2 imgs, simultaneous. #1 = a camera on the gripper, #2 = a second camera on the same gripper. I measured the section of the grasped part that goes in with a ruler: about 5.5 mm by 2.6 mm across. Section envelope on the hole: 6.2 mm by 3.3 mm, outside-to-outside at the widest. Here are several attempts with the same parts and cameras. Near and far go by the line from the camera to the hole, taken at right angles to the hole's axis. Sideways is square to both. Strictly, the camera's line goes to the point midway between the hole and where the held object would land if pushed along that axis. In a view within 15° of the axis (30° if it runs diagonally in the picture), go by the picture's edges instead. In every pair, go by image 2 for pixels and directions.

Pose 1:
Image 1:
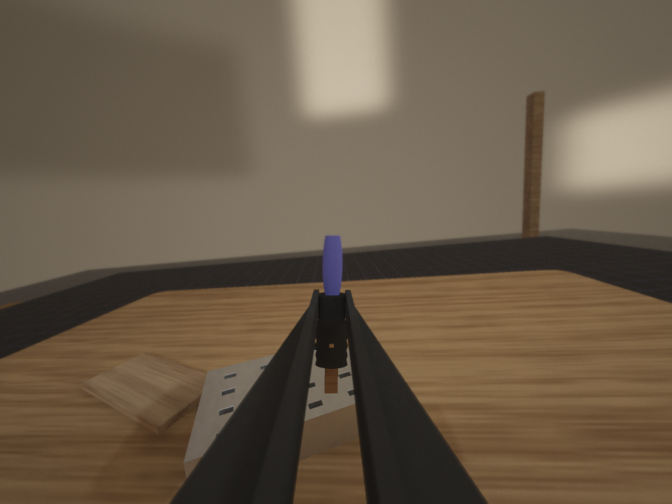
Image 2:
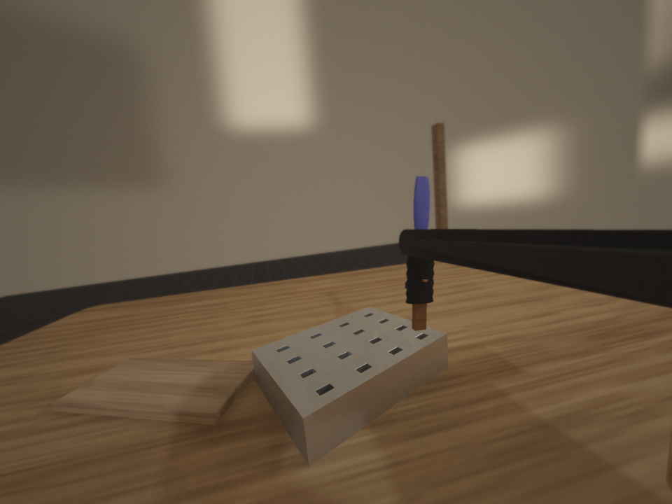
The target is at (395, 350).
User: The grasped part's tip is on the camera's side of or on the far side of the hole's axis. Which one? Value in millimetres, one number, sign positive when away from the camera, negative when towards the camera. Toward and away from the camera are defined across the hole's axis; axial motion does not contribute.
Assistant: -2.0

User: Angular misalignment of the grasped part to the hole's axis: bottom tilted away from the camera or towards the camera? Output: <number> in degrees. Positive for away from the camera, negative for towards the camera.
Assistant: -4

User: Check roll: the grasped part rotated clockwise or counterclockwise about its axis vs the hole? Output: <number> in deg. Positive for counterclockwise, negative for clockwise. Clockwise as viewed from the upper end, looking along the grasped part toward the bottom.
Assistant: -18
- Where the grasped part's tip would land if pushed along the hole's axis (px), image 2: (420, 354)
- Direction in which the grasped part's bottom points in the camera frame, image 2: [0.01, 1.00, 0.08]

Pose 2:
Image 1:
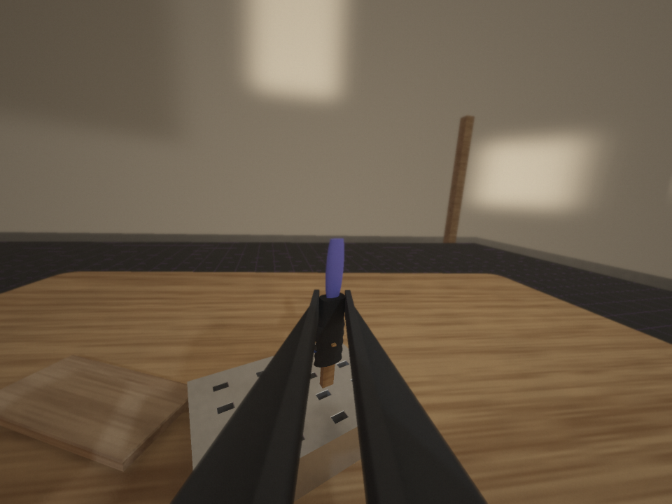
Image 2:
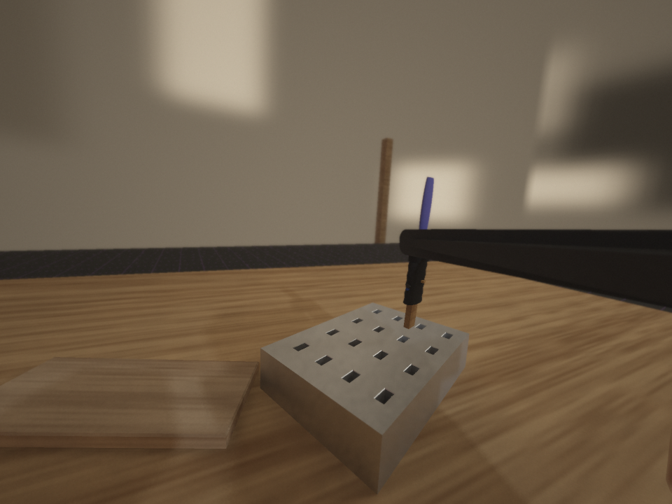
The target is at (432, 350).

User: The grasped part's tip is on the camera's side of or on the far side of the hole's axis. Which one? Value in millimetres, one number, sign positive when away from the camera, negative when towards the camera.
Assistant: +4.0

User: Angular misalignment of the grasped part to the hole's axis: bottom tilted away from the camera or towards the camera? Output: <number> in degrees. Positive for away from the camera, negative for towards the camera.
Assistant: +2

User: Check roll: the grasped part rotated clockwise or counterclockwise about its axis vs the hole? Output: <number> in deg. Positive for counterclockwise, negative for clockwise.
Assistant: -2
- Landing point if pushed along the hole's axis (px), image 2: (407, 340)
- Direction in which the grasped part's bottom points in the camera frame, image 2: [-0.08, 0.98, 0.18]

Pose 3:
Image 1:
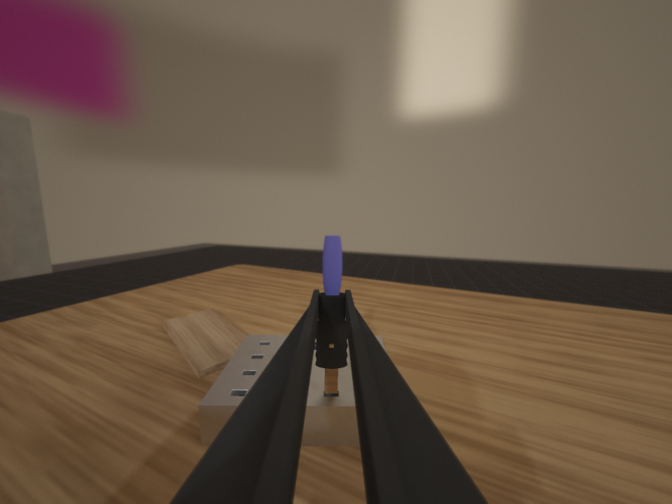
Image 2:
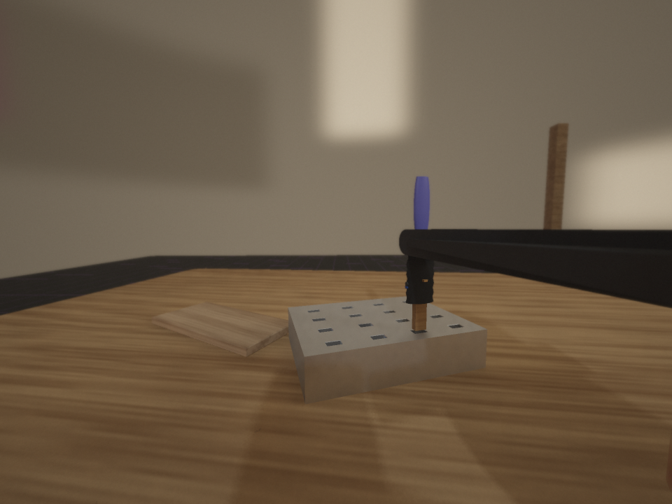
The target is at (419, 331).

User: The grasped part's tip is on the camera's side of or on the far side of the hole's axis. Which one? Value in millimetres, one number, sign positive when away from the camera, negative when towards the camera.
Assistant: 0.0

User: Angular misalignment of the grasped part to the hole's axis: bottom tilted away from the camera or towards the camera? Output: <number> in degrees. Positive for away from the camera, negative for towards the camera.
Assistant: 0

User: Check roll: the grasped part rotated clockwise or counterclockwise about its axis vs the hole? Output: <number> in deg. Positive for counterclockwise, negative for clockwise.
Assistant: 0
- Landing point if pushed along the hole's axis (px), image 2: (419, 331)
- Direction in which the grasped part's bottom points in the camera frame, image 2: [0.01, 1.00, 0.08]
